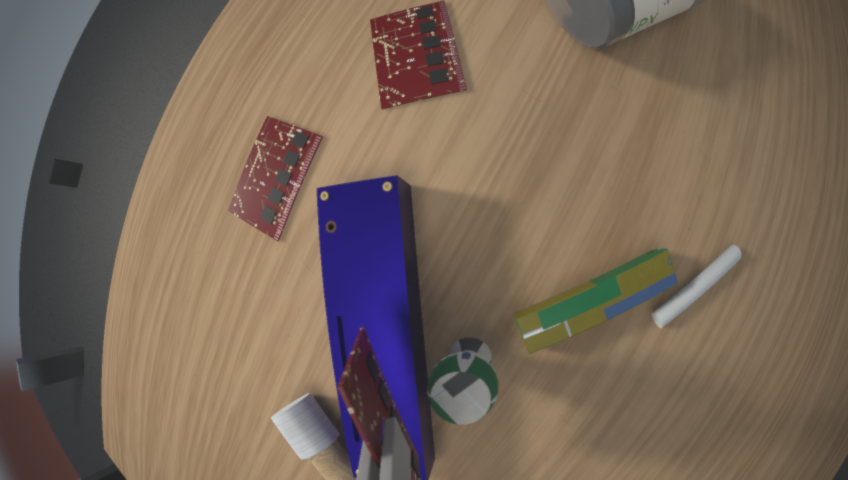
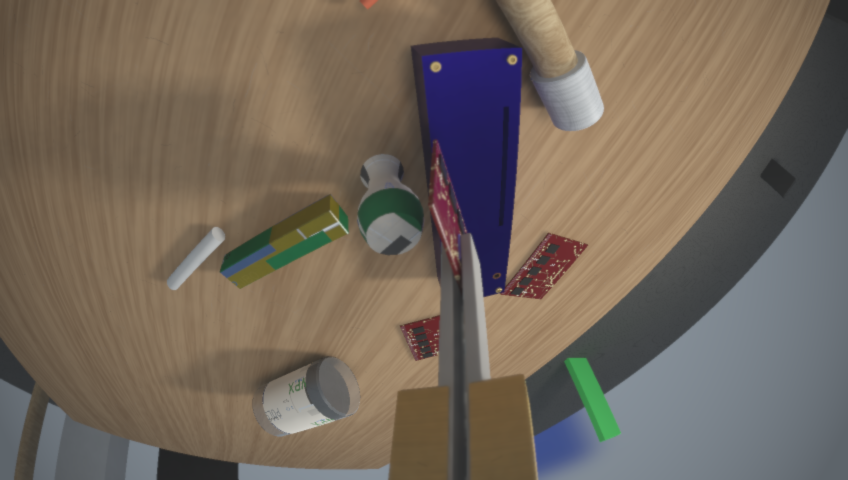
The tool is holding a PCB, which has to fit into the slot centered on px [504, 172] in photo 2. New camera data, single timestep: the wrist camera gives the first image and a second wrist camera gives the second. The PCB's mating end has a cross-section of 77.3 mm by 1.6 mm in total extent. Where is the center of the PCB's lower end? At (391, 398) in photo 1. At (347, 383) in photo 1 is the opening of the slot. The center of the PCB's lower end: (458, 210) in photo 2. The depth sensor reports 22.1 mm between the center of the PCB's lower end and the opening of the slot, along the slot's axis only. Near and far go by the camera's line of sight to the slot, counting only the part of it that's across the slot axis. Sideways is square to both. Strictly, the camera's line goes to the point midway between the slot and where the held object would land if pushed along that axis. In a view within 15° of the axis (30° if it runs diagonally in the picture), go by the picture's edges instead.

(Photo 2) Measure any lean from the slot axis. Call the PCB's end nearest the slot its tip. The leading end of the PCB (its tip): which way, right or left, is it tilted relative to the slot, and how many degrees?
Right, 10°

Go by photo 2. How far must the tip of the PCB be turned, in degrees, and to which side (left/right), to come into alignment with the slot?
10 degrees, left

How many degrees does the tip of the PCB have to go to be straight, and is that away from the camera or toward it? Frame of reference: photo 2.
12°, toward the camera

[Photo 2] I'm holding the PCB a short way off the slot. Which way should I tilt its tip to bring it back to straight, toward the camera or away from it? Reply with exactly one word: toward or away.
toward

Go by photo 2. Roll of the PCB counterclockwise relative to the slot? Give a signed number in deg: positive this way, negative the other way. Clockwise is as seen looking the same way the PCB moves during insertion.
+12

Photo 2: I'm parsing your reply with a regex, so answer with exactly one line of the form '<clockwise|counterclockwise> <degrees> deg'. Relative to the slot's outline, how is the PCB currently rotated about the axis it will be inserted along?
counterclockwise 12 deg
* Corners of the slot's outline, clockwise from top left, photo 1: (336, 316), (341, 316), (359, 441), (355, 441)
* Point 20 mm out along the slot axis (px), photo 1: (332, 397)
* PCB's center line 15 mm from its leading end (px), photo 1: (390, 415)
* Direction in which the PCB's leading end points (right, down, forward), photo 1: [-0.05, -0.07, 1.00]
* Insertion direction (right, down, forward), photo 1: [0.20, 0.02, 0.98]
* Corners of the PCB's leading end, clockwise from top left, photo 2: (434, 143), (437, 142), (477, 265), (474, 265)
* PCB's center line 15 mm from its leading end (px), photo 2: (459, 228)
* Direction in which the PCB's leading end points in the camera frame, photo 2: [0.05, -0.61, 0.79]
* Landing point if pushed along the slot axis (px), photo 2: (447, 186)
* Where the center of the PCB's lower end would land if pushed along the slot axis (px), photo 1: (403, 381)

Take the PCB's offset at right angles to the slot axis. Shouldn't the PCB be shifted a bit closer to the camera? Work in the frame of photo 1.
No

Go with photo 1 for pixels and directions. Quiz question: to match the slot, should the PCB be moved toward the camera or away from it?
Away from it

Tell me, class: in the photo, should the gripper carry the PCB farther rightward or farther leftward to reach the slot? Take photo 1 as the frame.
It should carry it farther leftward.

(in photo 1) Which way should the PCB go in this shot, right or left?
It should go left.
